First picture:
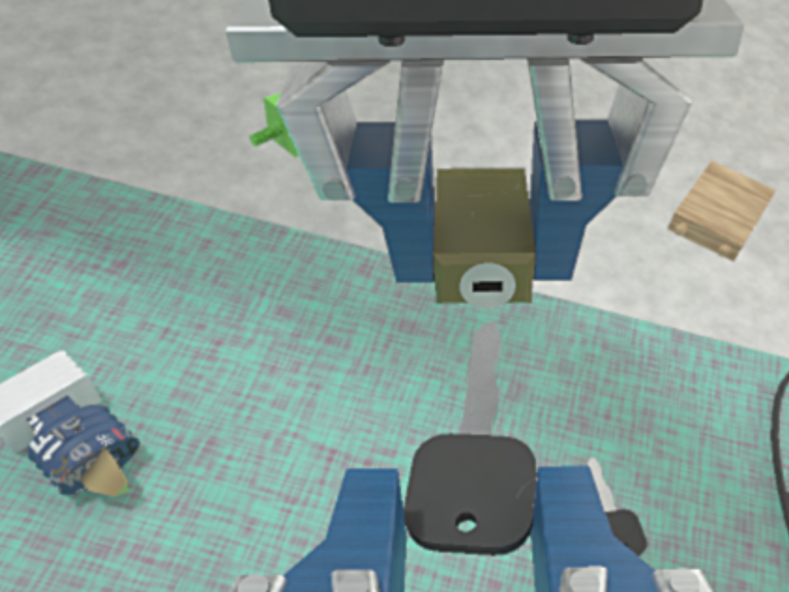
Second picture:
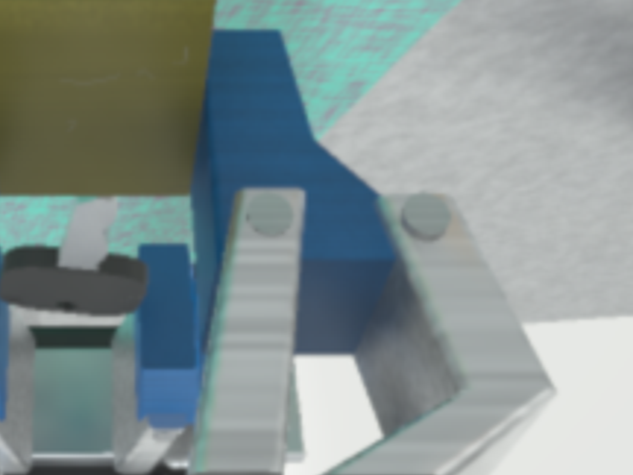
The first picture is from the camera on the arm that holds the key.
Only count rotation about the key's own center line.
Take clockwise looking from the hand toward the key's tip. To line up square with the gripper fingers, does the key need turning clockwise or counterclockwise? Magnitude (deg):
4 degrees clockwise
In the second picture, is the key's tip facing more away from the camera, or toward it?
Toward
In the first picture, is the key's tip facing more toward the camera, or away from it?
Away
